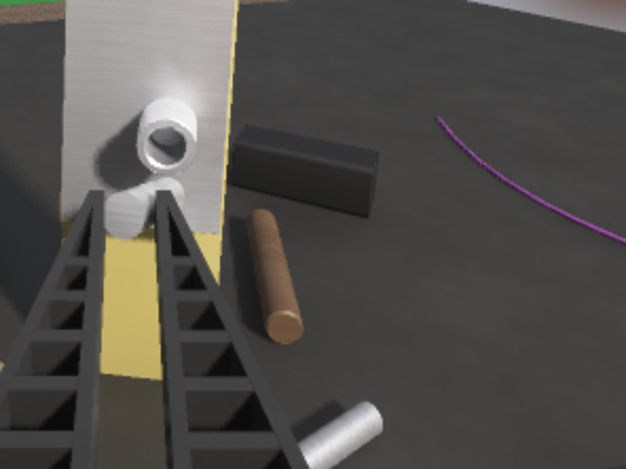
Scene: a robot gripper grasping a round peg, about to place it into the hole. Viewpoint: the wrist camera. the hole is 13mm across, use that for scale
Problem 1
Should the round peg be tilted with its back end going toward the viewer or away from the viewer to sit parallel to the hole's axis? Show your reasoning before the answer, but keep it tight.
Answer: Tip at x=167, y=195
30 mm back along its center line: x=140, y=207
If it were straight, that would be at x=162, y=248
The difference has a component of 33.5 px toward the viewer
At about 3.44 px/mm, that's 33.5 / 3.44 = 9.7 mm
Its back end leans asin(9.7 / 30) = 19° that way, so its tip points away from the viewer
Final answer: Away
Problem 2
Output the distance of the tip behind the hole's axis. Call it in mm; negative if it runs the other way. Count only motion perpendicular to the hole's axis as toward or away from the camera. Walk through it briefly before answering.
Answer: Tip at x=167, y=195, hole at x=166, y=147
Gap along the axis ≈ 10.0 mm
Pushed straight in, it lands at x=168, y=181
Its miss has a component of 33.6 px away from the viewer
Scale that way ≈ 2.9 px/mm
Offset = 33.6 / 2.9 = 11.6 mm
Final answer: 11.6
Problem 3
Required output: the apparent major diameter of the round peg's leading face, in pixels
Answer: 38
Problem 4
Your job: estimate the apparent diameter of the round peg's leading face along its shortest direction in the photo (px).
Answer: 34
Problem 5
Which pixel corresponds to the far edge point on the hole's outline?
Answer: x=164, y=166
